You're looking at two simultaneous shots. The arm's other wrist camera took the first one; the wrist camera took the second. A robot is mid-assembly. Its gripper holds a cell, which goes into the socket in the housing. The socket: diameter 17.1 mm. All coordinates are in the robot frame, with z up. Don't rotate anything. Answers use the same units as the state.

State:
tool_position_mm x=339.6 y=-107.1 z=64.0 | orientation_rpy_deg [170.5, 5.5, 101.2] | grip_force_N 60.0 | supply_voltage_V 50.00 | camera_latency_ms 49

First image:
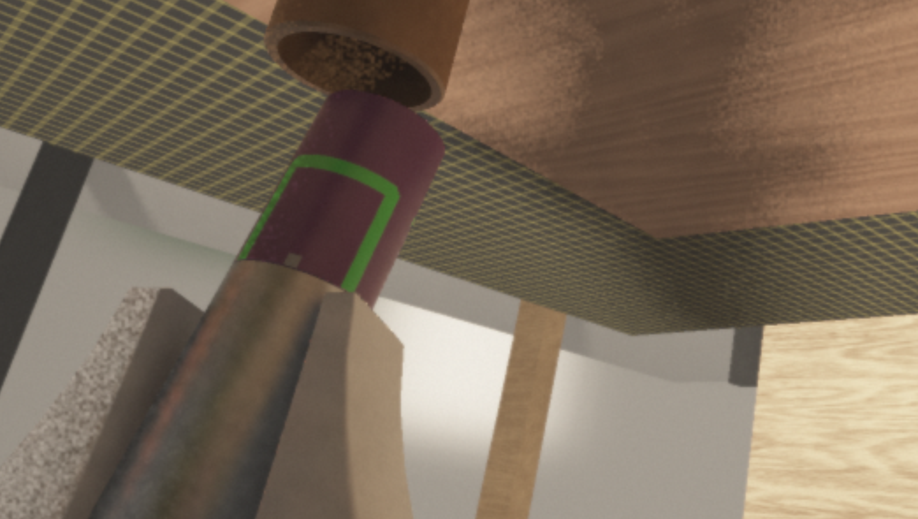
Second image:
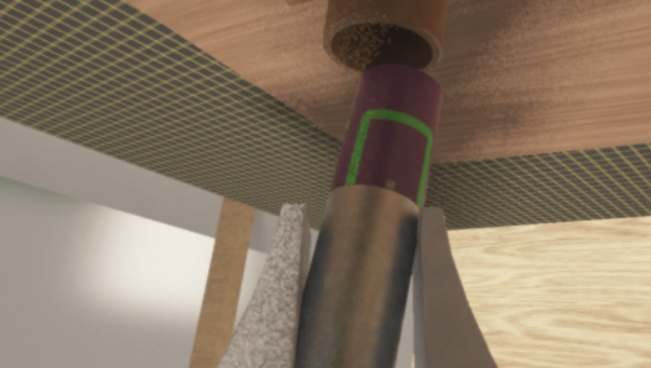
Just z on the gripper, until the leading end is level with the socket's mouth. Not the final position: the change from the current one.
x=0.0 y=0.0 z=-5.3
